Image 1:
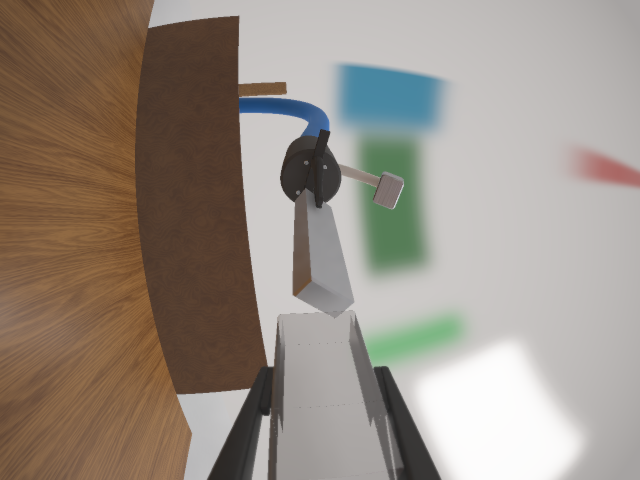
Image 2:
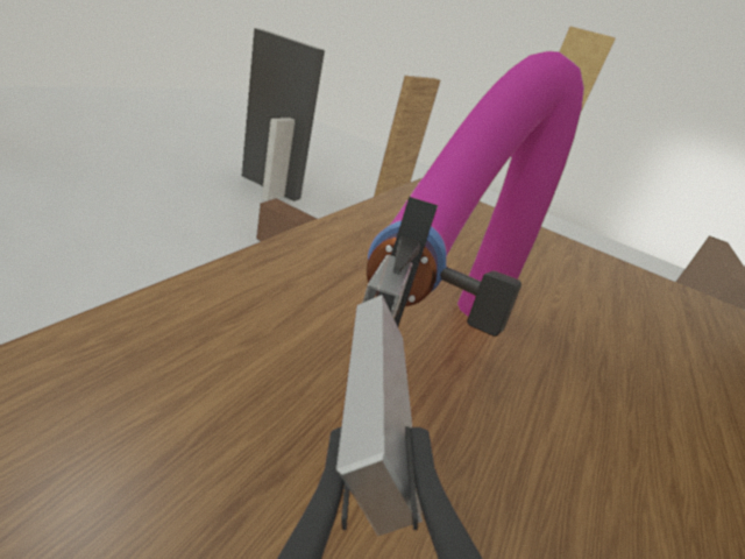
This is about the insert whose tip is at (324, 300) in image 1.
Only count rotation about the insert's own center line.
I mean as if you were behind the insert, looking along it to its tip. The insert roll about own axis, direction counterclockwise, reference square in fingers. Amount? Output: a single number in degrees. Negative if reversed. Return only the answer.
24
